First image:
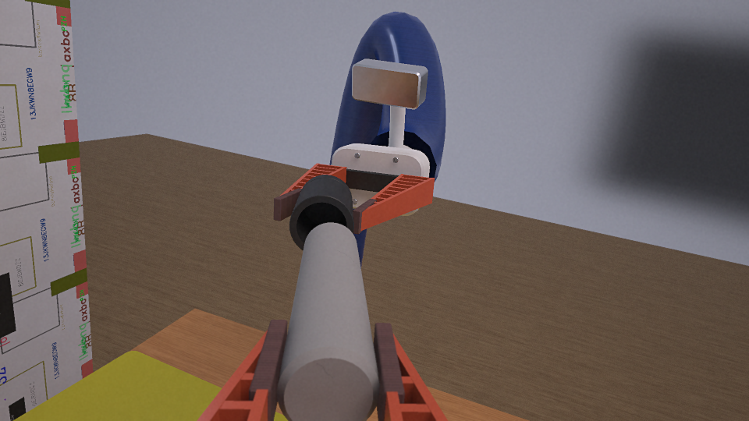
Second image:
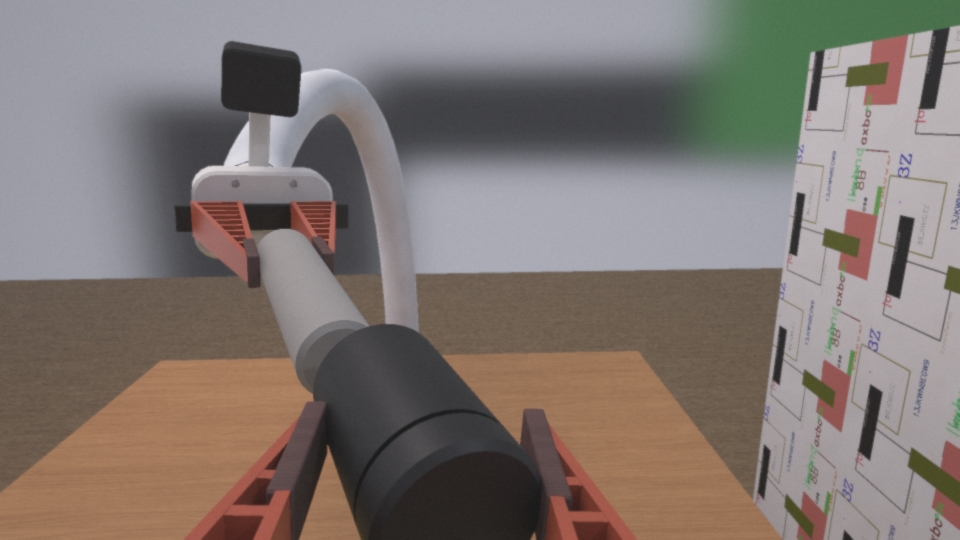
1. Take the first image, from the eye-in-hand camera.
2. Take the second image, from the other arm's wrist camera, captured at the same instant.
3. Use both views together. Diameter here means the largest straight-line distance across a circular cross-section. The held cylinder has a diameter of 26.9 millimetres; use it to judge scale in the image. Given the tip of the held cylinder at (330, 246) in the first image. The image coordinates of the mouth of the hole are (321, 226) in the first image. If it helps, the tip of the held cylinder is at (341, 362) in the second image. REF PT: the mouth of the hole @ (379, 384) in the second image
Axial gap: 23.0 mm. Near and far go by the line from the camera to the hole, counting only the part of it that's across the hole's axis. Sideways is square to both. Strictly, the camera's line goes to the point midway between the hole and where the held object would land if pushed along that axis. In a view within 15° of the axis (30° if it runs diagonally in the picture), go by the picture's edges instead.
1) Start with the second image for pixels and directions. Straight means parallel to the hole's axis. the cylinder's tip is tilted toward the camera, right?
no

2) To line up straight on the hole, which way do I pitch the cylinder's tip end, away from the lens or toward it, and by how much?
Toward the lens, 1.8°

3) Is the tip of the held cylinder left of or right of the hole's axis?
Left

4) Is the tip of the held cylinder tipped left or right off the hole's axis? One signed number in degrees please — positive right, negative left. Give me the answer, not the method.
0.5
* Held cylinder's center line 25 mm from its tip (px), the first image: (330, 264)
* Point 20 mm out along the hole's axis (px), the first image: (320, 238)
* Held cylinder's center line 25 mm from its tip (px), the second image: (324, 331)
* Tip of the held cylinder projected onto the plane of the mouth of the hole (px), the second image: (358, 397)
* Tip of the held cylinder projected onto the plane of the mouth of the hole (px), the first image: (331, 232)
